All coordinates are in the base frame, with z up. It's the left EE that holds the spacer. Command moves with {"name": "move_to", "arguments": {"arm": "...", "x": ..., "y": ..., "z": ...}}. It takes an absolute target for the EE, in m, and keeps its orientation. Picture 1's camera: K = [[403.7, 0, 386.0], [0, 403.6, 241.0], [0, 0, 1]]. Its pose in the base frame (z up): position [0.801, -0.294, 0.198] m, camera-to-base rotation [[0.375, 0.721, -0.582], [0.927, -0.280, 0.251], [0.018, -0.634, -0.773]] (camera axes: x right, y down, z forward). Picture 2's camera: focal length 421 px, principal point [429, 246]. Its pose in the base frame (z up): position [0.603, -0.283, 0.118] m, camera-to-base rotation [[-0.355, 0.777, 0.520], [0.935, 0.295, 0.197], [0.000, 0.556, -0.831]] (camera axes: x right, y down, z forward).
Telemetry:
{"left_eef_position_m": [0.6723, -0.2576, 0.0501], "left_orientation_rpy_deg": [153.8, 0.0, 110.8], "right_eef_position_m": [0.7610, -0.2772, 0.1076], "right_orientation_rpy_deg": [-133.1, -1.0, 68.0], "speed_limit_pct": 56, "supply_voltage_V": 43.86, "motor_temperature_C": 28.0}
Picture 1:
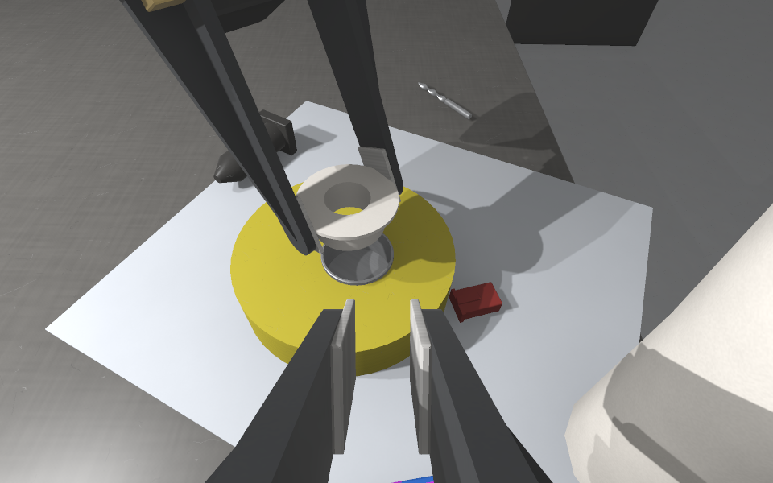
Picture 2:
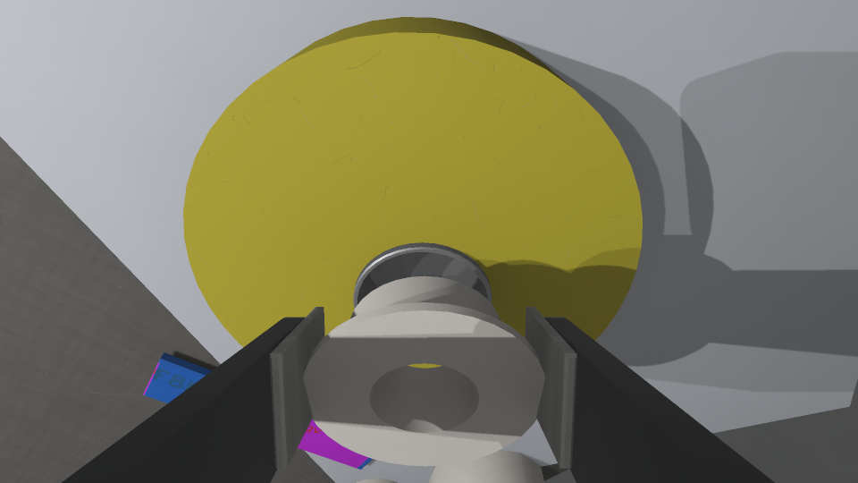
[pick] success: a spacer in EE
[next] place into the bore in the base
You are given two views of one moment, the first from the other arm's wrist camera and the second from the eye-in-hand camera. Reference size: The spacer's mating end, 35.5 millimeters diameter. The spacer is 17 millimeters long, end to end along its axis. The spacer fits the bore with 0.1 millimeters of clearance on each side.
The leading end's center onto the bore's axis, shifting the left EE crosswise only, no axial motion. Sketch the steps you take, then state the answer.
Now at [0.6723, -0.2576, 0.0501]
Move by [0.0059, 0.0014, 0.0000]
x: 0.6723 + 0.0059 = 0.6782
y: -0.2576 + 0.0014 = -0.2562
z: 0.0501 + 0.0000 = 0.0501
Final answer: {"name": "move_to", "arguments": {"arm": "left", "x": 0.6782, "y": -0.2562, "z": 0.0501}}
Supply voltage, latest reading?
43.86 V
